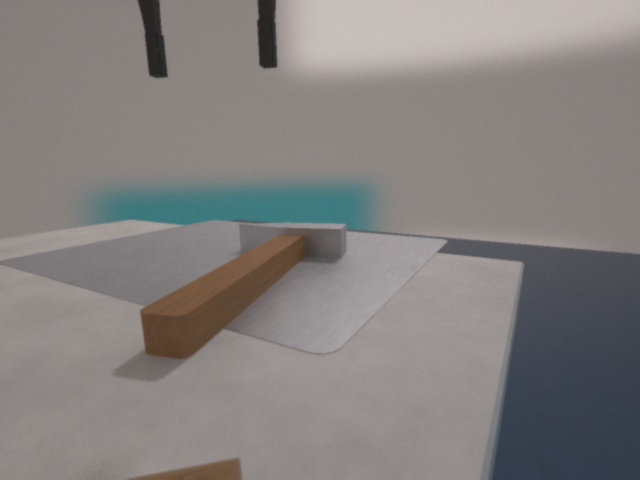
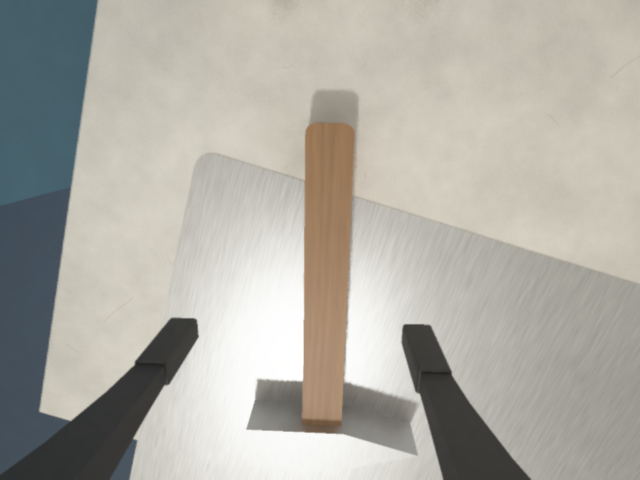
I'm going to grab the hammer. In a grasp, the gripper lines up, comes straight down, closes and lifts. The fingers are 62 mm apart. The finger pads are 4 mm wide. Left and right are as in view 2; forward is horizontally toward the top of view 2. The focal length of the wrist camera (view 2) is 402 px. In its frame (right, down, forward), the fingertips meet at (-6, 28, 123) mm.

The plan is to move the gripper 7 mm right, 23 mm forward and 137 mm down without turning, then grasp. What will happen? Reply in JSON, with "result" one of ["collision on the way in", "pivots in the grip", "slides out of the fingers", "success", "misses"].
{"result": "pivots in the grip"}
